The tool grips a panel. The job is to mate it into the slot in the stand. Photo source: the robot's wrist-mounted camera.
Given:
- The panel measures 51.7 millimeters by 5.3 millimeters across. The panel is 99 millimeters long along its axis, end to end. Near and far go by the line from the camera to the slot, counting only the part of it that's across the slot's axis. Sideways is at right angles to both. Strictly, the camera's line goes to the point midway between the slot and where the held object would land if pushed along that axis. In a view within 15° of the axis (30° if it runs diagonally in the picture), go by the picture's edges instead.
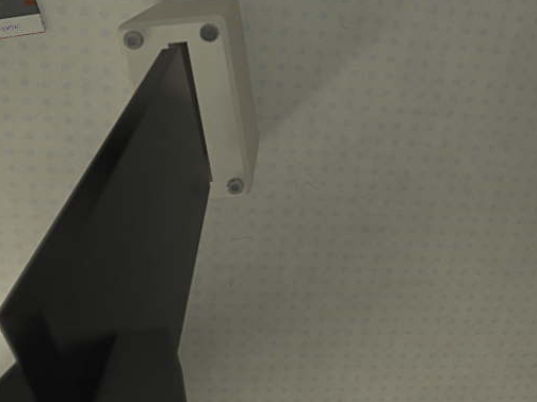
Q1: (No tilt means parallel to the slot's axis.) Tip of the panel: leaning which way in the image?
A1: Left

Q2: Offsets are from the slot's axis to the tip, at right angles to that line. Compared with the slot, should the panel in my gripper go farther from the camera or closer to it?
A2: It should go farther from the camera.

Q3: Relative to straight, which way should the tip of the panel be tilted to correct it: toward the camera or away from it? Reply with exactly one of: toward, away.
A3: away

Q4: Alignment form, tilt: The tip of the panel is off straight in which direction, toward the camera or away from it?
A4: The tip is off straight by 4° toward the camera.

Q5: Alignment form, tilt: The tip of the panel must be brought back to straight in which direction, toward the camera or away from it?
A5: The tip must be brought back 4° away from the camera.
